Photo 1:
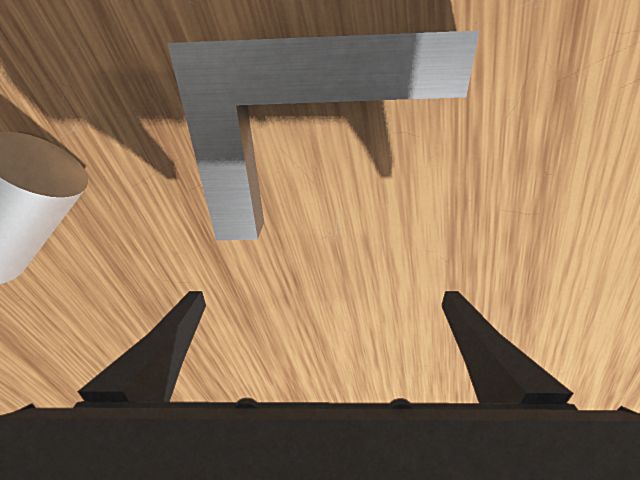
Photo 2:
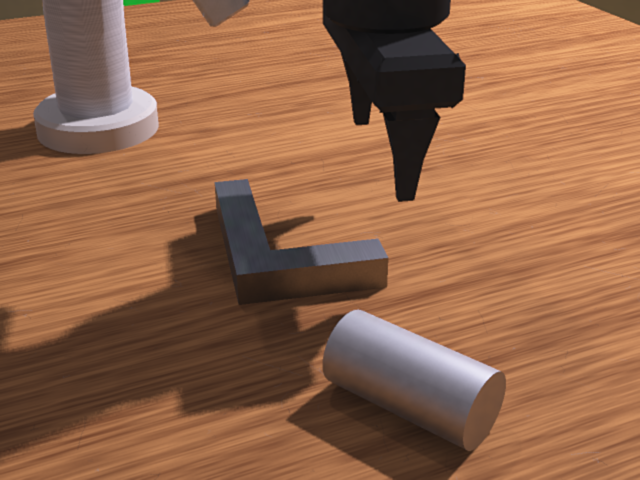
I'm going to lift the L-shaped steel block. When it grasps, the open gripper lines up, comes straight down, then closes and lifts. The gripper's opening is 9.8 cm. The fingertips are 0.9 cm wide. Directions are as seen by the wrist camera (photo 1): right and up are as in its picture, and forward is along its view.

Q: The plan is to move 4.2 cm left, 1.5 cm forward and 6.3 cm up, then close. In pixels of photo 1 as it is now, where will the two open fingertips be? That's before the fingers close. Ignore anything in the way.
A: (127, 156) and (338, 155)

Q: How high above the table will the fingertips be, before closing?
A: 0.7 cm

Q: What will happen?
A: It's held firmly, and lifts cleanly.
